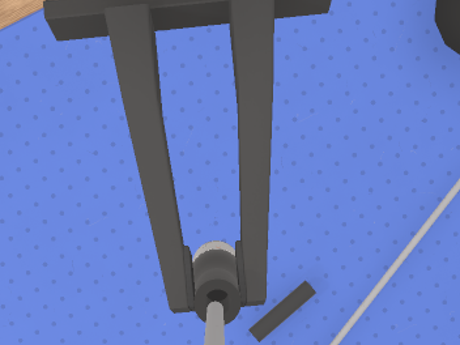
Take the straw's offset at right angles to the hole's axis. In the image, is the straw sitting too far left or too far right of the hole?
Left
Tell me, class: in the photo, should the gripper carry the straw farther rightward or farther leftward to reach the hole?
It should carry it farther rightward.
